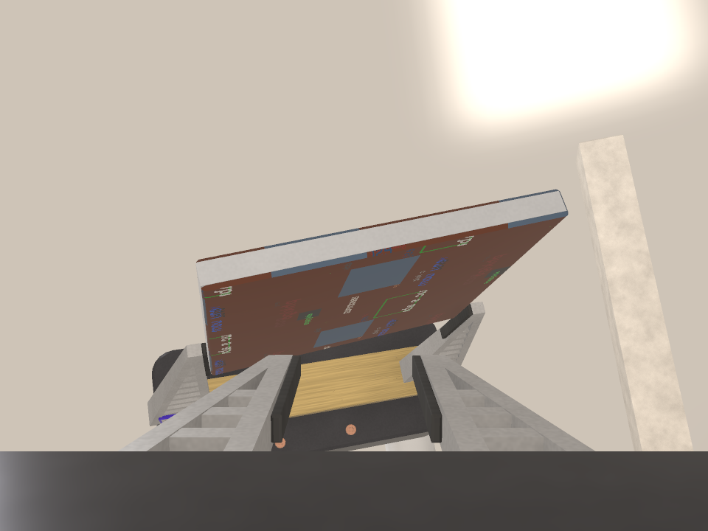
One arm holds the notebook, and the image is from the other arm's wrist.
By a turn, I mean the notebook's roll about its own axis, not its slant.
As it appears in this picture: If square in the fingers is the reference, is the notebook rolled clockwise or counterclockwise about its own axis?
Counterclockwise
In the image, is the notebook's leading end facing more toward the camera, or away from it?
Toward
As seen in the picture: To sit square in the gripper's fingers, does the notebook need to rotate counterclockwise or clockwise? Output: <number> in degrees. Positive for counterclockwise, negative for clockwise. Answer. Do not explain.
-4.6
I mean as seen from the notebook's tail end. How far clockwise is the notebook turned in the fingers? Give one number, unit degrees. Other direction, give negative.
4.6
